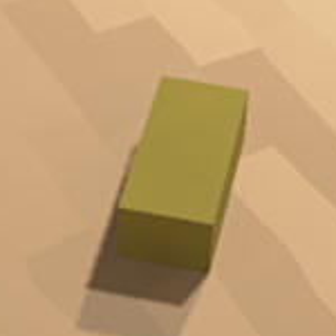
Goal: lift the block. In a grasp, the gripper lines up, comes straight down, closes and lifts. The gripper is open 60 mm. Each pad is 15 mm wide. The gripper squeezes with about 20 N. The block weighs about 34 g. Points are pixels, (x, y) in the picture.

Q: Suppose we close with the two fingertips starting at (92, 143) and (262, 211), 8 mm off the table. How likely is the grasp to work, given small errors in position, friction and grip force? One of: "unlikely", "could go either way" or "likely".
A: likely
